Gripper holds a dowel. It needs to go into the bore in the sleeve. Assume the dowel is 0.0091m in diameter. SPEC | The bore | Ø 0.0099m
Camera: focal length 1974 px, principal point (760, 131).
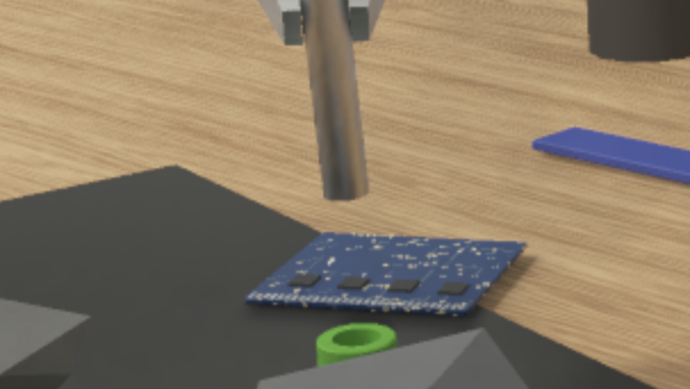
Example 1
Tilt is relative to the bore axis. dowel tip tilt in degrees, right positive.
3
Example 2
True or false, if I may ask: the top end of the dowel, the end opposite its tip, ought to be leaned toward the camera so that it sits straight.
False
